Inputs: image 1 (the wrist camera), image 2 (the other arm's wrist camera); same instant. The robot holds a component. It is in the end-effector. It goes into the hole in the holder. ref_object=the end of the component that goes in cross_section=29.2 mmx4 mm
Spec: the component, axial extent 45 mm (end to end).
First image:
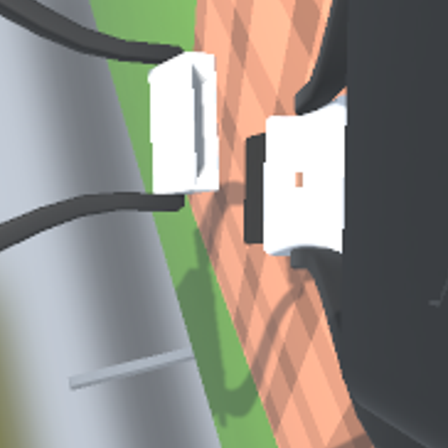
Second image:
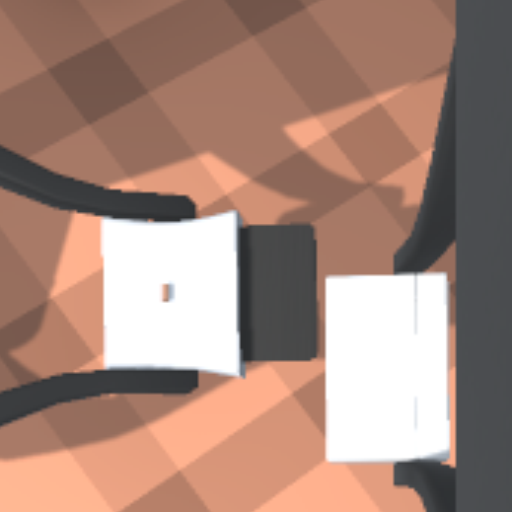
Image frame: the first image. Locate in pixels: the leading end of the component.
(250,191)
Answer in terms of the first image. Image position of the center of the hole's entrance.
(203,121)
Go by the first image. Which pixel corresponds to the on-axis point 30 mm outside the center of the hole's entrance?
(265,102)
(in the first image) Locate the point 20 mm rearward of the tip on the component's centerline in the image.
(291,185)
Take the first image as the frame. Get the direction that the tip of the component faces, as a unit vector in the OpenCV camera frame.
[-0.51, -0.01, 0.86]
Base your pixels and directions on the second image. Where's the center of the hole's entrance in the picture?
(327,371)
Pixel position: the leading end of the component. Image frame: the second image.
(316,293)
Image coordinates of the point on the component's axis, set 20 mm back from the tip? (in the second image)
(225,296)
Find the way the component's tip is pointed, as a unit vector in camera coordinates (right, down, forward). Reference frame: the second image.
[1.00, -0.02, -0.07]
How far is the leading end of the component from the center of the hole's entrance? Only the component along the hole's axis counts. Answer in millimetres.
3.3 mm
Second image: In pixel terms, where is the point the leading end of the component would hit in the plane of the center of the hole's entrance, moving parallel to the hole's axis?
(331,293)
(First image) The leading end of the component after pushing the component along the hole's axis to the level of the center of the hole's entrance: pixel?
(244,192)
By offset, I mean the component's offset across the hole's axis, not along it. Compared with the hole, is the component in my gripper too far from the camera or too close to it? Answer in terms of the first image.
It's too far from the camera.
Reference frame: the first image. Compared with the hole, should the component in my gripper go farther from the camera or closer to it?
It should go closer to the camera.
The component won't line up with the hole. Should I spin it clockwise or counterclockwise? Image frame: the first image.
Spin it 4° counterclockwise.
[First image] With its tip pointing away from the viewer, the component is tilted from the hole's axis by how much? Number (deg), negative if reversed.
1
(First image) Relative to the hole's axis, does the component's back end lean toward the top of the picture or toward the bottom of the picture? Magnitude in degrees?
Up, 1 degree
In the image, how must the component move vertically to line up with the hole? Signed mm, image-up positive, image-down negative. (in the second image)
-16.1 mm
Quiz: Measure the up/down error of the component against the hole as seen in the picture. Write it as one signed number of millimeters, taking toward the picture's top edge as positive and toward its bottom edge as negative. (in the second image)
+16.1 mm
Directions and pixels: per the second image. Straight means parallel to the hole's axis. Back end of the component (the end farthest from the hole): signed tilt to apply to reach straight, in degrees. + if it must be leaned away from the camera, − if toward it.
2°
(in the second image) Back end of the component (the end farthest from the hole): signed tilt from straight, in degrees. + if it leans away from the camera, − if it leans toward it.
-2°
